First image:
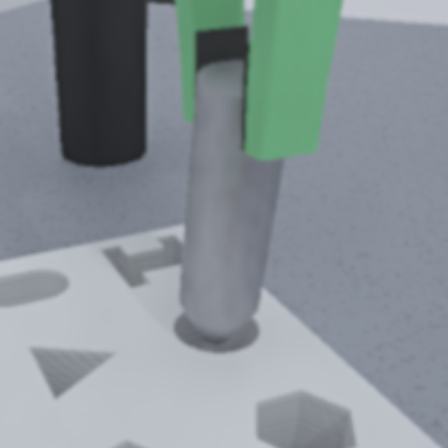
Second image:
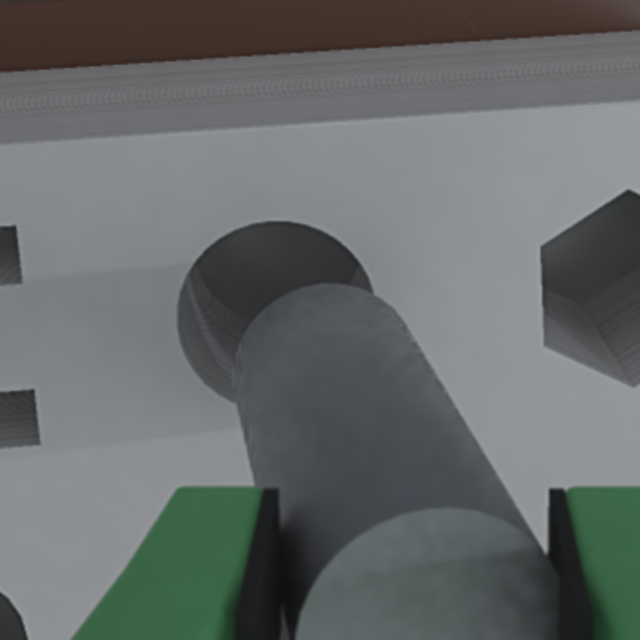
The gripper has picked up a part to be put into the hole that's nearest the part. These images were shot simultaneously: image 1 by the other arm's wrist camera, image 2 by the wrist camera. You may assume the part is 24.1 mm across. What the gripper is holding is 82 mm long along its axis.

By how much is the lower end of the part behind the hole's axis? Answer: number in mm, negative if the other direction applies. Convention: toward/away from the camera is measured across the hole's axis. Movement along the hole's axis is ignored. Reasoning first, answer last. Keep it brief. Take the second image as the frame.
The second image: leading end at (311, 337), hole at (277, 317)
The first image: leading end at (214, 335), hole at (216, 327)
Let g be the gap along the axis, d the offset away from the second image's camera, and s the offset to the right in the second image
s ≈ 4.7 mm
In the second image it looks 2.8 mm out along the axis: 0.31 g + 0.95 d - 0.03 s = 2.8
In the first image it looks -2.6 mm out along the axis: 0.83 g - 0.26 d - 0.5 s = -2.6
Solving: g = 0.6 mm, d = 2.9 mm
=> 2.9
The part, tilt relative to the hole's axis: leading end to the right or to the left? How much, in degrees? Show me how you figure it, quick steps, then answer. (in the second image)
Leading end at (311, 337)
50 mm back along its center line: (372, 487)
If it were straight, that would be at (320, 490)
The difference has a component of 52.0 px to the right
At about 9.44 px/mm, that's 52.0 / 9.44 = 5.5 mm
Its back end leans asin(5.5 / 50) = 6° that way, so its leading end points to the left
=> 6° left
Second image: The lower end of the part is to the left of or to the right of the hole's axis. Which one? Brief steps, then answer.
Leading end at (311, 337), hole at (277, 317)
Gap along the axis ≈ 0.6 mm
Pushed straight in, it lands at (311, 336)
Its miss has a component of 33.9 px to the right
Scale that way ≈ 7.28 px/mm
Offset = 33.9 / 7.28 = 4.7 mm
=> right
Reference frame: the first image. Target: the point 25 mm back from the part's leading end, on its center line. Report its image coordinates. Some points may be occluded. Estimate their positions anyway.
(222, 270)
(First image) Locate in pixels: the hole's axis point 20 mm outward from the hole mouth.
(219, 273)
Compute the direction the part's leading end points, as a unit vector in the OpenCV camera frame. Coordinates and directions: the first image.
[-0.01, 0.77, 0.63]
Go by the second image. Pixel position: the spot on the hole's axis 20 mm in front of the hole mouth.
(276, 367)
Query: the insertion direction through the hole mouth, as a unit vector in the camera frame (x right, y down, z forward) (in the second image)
[-0.08, -0.20, 0.98]
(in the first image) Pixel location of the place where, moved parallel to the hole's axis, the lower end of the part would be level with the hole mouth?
(214, 337)
